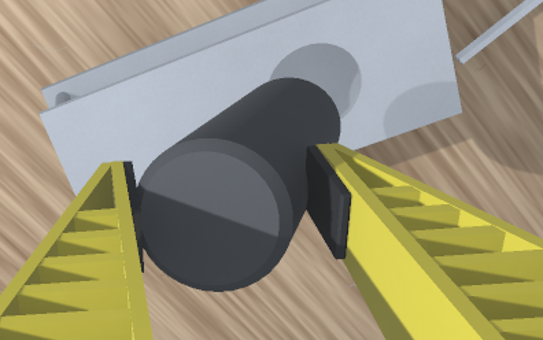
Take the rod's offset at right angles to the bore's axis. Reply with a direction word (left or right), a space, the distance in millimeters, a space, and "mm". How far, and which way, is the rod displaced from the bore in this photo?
left 17.0 mm
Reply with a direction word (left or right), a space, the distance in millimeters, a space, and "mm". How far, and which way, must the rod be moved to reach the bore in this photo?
right 17.0 mm
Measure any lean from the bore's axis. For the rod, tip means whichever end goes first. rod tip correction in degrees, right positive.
-23
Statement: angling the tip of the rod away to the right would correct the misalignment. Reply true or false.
false
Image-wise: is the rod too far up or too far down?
Too far up
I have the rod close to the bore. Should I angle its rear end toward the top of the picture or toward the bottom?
Bottom
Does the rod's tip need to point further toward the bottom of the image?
No
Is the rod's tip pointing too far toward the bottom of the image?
Yes
